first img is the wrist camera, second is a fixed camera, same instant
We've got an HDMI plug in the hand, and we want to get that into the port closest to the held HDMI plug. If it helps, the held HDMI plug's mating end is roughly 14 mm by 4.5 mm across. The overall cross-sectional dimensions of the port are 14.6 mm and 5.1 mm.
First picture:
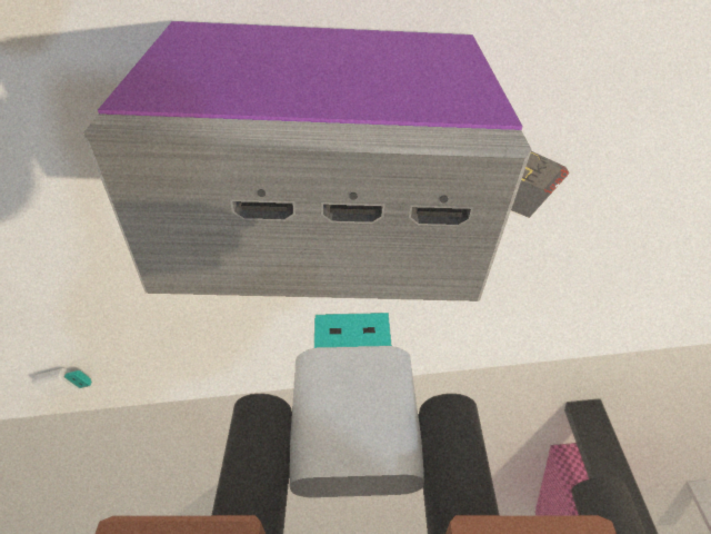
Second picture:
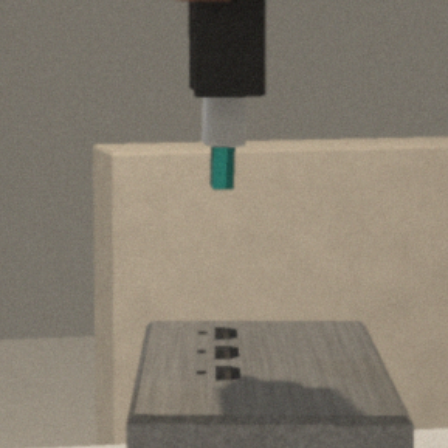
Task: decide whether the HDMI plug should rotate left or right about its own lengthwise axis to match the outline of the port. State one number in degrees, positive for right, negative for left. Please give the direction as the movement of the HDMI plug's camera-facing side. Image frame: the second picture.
-3

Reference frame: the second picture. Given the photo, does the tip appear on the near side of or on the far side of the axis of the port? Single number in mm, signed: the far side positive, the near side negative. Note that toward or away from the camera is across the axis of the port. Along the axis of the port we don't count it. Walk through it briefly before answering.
The second picture: tip at (221, 187), port at (226, 352)
The first picture: tip at (351, 319), port at (352, 213)
Let g be the gap along the axis, d the offset away from the second picture's camera, and s the offset to the right in the second picture
s ≈ -1.3 mm
In the second picture it looks 34.4 mm out along the axis: 0.98 g + 0.19 d = 34.4
In the first picture it looks -0.3 mm across the axis (right is positive): 1.0 d - 0.05 s = -0.3
Solving: g = 35.2 mm, d = -0.4 mm
=> -0.4

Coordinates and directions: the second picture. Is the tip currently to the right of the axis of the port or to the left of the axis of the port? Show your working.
Tip at (221, 187), port at (226, 352)
Gap along the axis ≈ 35.2 mm
Pushed straight in, it lands at (221, 352)
Its miss has a component of 5.9 px left
Scale that way ≈ 4.69 px/mm
Offset = 5.9 / 4.69 = 1.3 mm
=> Left
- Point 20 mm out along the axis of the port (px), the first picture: (352, 269)
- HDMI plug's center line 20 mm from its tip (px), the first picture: (354, 416)
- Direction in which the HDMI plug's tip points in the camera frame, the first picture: [-0.03, -0.72, 0.70]
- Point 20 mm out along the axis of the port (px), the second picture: (227, 259)
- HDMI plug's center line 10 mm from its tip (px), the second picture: (223, 139)
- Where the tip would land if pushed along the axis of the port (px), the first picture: (351, 209)
